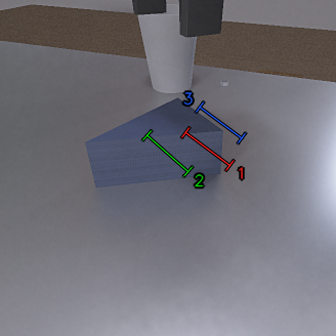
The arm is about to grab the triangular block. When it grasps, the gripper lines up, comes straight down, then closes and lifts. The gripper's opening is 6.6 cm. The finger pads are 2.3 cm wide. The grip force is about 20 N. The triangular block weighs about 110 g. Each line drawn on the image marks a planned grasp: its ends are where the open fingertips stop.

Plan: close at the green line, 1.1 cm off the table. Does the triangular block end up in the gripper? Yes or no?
Yes
